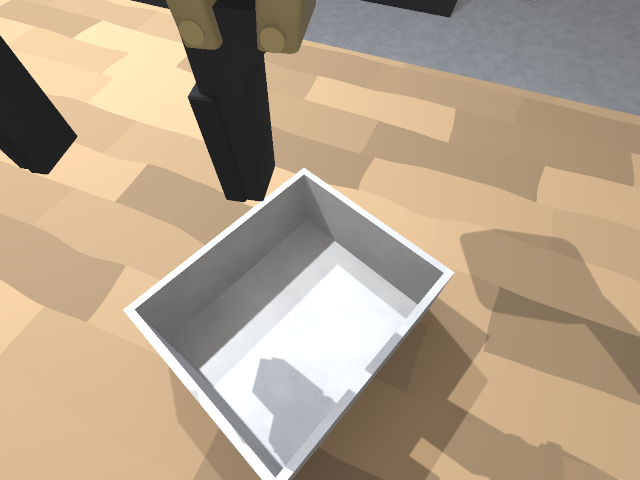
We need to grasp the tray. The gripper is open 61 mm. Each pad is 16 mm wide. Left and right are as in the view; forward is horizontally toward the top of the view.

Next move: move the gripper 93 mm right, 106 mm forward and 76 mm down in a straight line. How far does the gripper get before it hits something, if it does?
All the way
